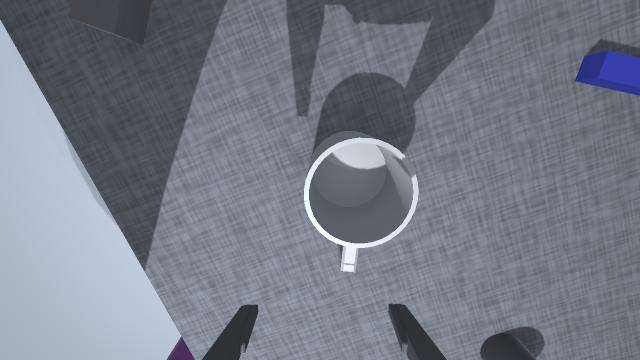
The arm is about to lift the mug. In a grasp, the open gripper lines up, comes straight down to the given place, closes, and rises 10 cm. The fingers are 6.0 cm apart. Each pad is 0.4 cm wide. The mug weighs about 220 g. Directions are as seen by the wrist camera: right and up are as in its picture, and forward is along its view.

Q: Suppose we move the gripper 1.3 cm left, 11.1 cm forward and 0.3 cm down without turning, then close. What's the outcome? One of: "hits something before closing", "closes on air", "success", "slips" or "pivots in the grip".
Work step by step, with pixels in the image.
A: Open fingertips: [272, 252] and [342, 252]
Their height above the table: 5.4 cm
Way in: a finger hits the mug at [344, 264].
Answer: hits something before closing

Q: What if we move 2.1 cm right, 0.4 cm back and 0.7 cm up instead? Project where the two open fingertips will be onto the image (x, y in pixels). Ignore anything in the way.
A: [302, 297] and [437, 296]

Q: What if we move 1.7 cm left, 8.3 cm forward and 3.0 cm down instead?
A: [260, 297] and [339, 297]

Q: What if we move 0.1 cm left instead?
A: [255, 308] and [385, 308]
